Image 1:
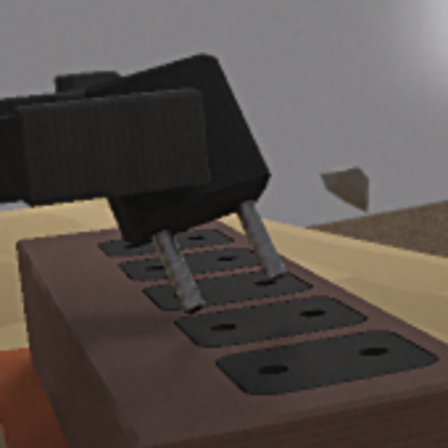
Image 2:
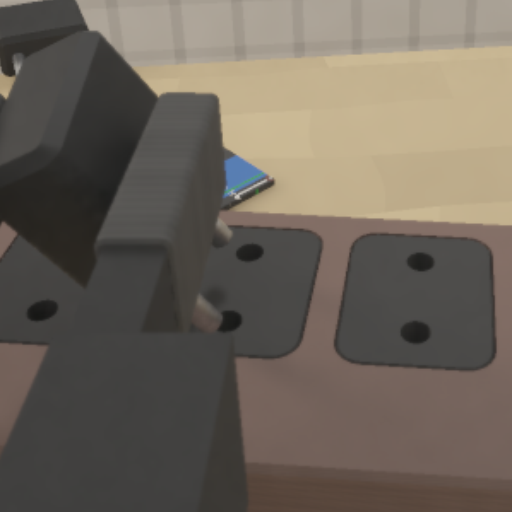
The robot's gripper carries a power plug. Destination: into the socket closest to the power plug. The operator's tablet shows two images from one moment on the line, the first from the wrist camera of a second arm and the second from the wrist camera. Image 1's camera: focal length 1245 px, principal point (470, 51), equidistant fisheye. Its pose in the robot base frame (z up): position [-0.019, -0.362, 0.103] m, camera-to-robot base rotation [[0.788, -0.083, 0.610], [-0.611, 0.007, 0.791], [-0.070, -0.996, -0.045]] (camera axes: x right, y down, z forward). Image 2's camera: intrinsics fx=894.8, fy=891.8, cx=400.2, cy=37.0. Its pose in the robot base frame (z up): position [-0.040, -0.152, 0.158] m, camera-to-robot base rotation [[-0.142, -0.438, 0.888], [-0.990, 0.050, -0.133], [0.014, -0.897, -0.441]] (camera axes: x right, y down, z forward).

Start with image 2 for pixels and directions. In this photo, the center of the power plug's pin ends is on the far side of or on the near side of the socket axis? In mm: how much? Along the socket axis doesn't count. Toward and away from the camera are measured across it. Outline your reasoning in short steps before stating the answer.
Image 2: tip at (218, 280), socket at (239, 285)
Image 1: tip at (237, 294), socket at (268, 320)
Let g be the gap along the axis, d the offset away from image 2's camera, and s the offset to the right in image 2
s ≈ -3.6 mm
In image 2 it looks 1.3 mm out along the axis: 0.75 g + 0.66 d + 0.01 s = 1.3
In image 1 it looks -5.8 mm across the axis (right is positive): 0.85 d + 0.53 s = -5.8
Solving: g = 5.8 mm, d = -4.6 mm
Final answer: near side, 4.6 mm
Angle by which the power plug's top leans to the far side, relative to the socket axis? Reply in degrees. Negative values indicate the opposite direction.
-5
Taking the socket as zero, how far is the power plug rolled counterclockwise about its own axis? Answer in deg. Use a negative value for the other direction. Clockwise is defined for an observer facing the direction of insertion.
5
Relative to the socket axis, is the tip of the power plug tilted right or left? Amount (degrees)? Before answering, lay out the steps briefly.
Tip at (218, 280)
50 mm back along its center line: (32, 99)
If it were straight, that would be at (194, 34)
The difference has a component of 167.6 px left
At about 6.77 px/mm, that's 167.6 / 6.77 = 24.8 mm
Its top leans asin(24.8 / 50) = 30° that way, so its tip points right
Final answer: right, 30°
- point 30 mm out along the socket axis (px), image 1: (254, 175)
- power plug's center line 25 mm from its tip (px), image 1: (188, 186)
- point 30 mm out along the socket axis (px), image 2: (227, 153)
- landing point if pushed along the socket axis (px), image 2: (221, 304)
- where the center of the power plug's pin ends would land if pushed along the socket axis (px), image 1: (240, 322)
